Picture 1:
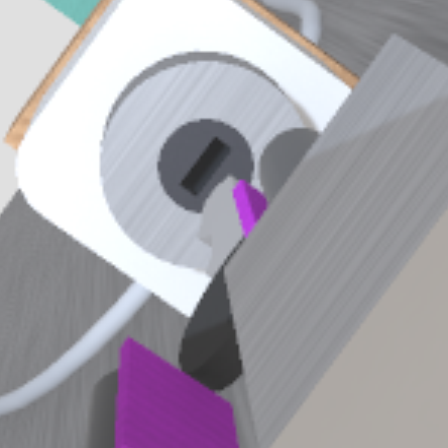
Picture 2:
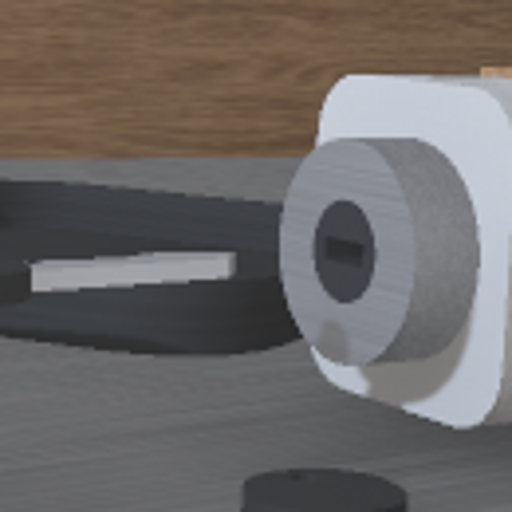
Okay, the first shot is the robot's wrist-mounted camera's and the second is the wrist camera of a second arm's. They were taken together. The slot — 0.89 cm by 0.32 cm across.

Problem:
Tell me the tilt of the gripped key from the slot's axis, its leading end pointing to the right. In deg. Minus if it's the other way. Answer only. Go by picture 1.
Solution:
-1
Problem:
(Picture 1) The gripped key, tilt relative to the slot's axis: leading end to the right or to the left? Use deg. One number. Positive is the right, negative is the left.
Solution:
-1
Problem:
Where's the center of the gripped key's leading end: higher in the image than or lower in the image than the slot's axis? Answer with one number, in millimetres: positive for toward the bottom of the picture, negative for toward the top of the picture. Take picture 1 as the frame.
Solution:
+0.4
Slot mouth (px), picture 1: (205,166)
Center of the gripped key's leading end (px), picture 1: (217,200)
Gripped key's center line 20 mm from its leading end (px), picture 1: (230,242)
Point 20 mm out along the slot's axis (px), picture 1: (213,199)
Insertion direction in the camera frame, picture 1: [-0.04, -0.17, 0.98]
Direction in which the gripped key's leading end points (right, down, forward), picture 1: [-0.06, -0.18, 0.98]
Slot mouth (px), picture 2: (343,251)
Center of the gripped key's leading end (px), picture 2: (229,262)
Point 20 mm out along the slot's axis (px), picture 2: (220,257)
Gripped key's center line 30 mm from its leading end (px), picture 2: (21,276)
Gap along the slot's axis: 18.5 mm
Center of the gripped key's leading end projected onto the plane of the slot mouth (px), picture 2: (343,257)
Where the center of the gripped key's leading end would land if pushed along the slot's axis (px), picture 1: (210,169)
